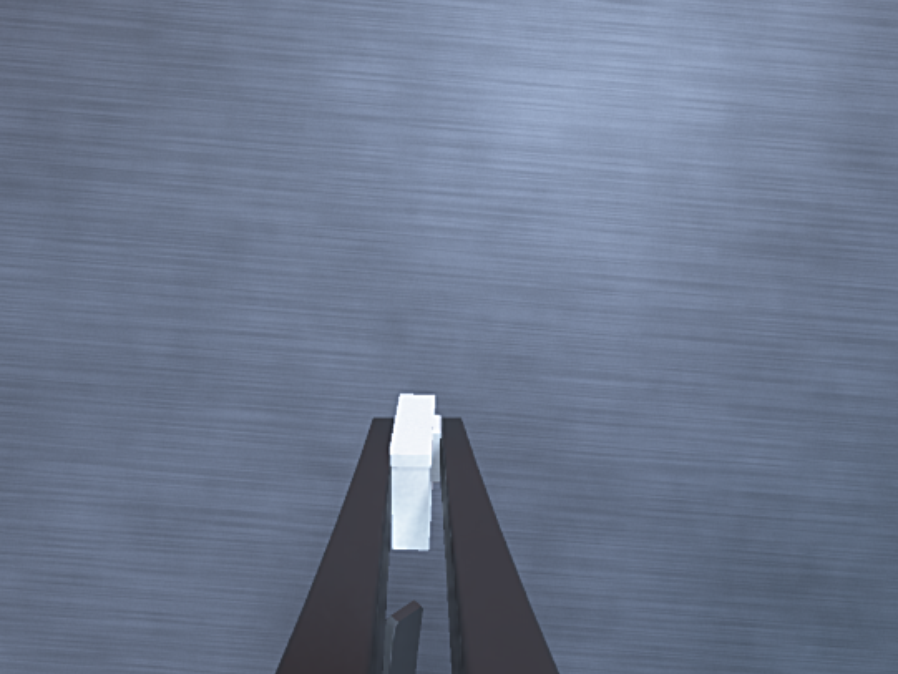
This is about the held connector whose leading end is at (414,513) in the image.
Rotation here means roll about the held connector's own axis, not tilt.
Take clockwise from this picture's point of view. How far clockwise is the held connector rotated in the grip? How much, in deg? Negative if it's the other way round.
3
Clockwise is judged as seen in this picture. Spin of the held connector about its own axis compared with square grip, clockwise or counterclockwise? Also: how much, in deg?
3 deg clockwise
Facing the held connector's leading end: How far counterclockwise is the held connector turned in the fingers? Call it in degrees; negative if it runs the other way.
3
